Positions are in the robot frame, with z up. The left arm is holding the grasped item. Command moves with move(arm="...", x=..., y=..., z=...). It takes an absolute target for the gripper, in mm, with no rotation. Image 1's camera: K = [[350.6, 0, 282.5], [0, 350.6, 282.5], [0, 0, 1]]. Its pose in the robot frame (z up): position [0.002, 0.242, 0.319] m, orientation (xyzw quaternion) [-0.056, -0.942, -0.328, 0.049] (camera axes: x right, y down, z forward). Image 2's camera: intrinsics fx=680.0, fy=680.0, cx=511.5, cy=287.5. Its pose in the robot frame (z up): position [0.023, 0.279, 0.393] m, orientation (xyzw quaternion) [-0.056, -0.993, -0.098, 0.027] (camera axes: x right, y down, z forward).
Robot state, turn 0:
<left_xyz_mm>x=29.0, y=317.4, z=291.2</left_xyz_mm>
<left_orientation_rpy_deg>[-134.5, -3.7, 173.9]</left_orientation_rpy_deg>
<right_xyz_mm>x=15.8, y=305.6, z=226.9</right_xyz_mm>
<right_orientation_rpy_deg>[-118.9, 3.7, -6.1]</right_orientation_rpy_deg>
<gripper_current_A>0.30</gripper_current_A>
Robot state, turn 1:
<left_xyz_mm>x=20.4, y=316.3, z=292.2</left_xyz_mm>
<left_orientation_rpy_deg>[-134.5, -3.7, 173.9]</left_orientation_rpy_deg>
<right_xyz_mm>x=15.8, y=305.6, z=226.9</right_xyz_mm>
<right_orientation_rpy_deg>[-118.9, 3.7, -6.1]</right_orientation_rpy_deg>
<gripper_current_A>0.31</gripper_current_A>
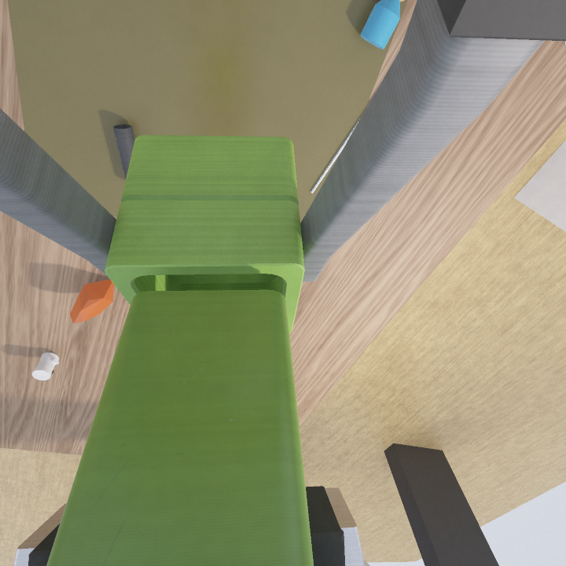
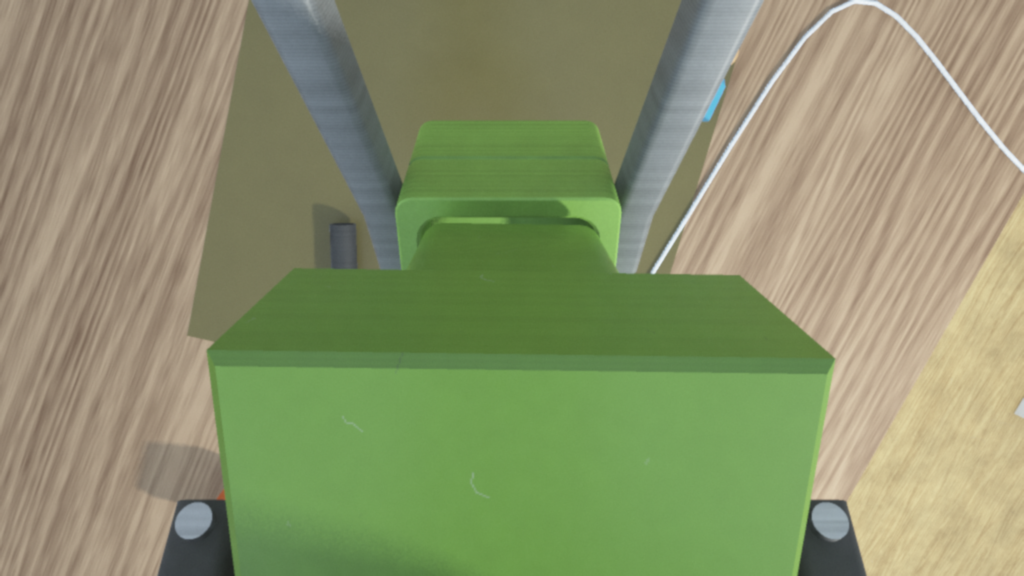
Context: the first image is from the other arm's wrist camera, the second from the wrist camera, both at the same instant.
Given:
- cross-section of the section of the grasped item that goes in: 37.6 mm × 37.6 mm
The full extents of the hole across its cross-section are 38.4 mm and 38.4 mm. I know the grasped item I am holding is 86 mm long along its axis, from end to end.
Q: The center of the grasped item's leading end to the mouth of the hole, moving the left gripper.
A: move(arm="left", x=20.0, y=314.8, z=281.8)
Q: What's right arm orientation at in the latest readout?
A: [-118.9, 3.7, -6.1]
